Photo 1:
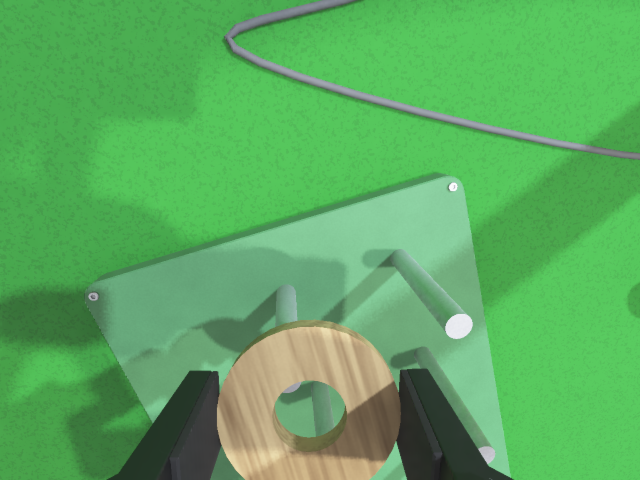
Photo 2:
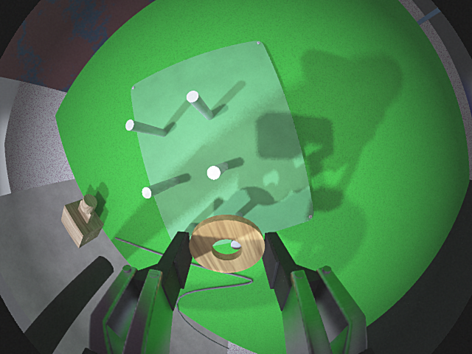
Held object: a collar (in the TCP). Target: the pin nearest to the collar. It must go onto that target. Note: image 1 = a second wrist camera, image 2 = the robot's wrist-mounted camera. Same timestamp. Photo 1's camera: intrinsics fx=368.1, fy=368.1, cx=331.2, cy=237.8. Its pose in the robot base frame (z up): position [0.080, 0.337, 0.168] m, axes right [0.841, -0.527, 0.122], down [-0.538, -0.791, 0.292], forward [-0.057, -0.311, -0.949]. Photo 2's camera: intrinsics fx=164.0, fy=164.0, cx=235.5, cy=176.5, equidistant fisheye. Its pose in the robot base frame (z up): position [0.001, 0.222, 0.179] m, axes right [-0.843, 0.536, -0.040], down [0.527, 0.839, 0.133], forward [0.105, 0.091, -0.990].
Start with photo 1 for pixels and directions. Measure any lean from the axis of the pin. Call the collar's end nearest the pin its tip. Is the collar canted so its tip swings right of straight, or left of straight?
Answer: Right
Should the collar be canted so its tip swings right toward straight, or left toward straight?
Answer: Left
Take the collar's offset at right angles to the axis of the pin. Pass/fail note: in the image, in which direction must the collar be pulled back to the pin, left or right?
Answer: Left
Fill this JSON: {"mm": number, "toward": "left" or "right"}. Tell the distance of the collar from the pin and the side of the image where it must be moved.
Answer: {"mm": 6, "toward": "left"}
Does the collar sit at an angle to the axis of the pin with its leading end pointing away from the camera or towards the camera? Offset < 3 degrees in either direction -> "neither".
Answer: away
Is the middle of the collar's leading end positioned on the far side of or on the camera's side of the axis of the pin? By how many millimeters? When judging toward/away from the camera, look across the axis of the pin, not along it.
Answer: far side, 4 mm
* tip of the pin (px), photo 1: (287, 381)
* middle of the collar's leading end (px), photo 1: (310, 403)
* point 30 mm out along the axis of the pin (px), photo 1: (288, 468)
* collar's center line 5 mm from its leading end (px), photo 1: (309, 413)
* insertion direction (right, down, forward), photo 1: [-0.12, -0.29, 0.95]
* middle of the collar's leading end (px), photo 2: (227, 244)
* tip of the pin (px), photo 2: (236, 244)
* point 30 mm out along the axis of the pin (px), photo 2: (234, 270)
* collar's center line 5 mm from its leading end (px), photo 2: (226, 249)
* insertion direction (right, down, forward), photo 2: [0.04, -0.13, 0.99]
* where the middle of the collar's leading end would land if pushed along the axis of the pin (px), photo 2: (227, 240)
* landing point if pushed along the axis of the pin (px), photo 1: (308, 390)
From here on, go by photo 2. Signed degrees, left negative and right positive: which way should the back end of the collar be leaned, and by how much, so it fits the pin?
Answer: -6°
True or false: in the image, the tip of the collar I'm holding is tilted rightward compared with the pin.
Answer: False
